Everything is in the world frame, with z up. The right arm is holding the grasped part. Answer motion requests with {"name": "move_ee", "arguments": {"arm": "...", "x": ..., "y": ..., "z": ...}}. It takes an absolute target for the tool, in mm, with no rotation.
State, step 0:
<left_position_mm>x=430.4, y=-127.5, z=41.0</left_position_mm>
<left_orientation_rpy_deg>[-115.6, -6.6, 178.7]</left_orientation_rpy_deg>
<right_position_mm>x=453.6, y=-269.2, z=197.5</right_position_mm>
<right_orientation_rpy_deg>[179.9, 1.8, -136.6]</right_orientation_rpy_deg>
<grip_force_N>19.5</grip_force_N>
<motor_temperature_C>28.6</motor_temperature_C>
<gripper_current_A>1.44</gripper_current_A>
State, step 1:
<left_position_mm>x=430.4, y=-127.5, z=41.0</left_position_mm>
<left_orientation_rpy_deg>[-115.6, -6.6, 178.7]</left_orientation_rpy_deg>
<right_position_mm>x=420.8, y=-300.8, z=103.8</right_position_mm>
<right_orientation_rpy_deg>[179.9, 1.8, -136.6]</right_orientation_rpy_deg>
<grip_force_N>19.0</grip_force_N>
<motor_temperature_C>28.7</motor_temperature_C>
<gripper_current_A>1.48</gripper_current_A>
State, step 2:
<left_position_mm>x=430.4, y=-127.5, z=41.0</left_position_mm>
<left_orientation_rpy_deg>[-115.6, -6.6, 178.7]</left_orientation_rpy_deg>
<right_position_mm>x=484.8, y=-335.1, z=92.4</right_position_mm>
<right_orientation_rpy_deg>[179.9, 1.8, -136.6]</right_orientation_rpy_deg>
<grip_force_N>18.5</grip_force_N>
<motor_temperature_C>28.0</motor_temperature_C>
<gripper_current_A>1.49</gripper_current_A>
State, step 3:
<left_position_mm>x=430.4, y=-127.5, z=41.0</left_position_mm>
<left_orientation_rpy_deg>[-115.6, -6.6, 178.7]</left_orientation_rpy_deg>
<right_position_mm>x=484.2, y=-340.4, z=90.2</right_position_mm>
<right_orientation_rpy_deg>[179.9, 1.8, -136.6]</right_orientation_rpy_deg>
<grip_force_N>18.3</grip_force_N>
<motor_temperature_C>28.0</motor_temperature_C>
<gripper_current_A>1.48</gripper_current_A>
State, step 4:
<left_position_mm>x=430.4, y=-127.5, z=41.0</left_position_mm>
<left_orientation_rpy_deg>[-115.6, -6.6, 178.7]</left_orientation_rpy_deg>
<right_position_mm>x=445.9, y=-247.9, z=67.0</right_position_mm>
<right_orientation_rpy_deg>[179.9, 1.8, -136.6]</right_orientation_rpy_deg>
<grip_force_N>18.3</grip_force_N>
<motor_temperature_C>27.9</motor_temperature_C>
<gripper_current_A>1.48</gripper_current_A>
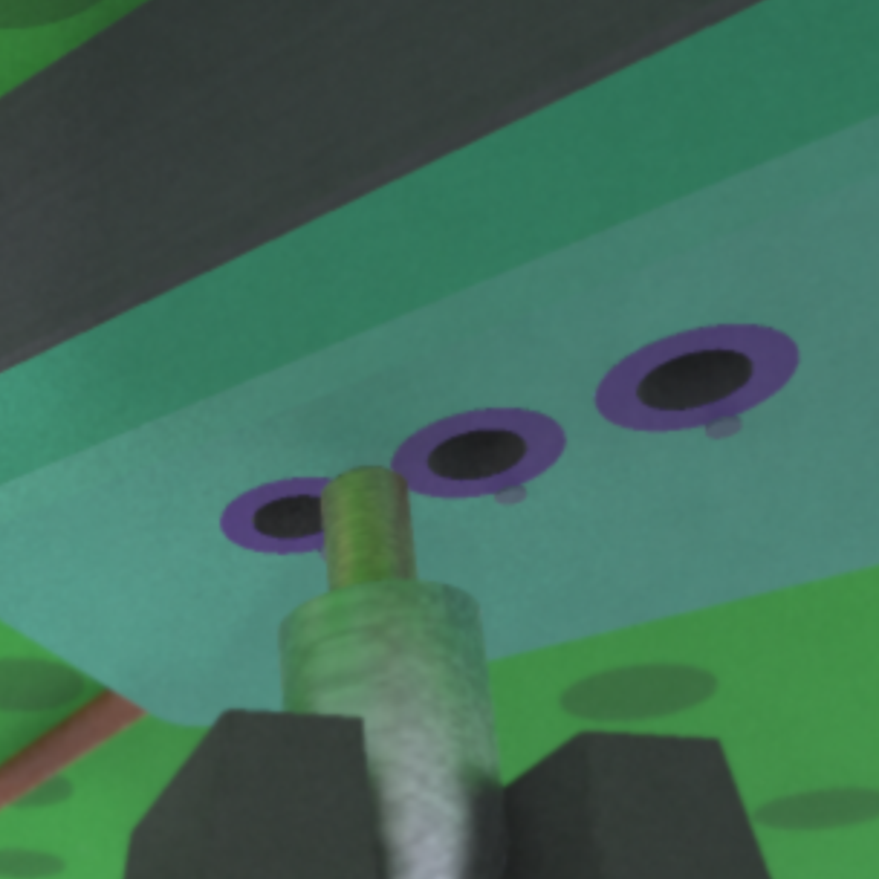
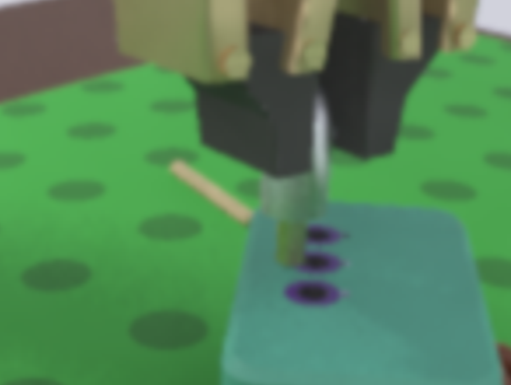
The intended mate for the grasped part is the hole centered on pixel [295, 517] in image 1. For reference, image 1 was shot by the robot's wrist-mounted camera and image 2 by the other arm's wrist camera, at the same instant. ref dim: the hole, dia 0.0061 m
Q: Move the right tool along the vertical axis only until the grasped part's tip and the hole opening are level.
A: {"name": "move_ee", "arguments": {"arm": "right", "x": 445.9, "y": -247.9, "z": 64.9}}
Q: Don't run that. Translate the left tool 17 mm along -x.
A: {"name": "move_ee", "arguments": {"arm": "left", "x": 413.4, "y": -127.5, "z": 41.0}}
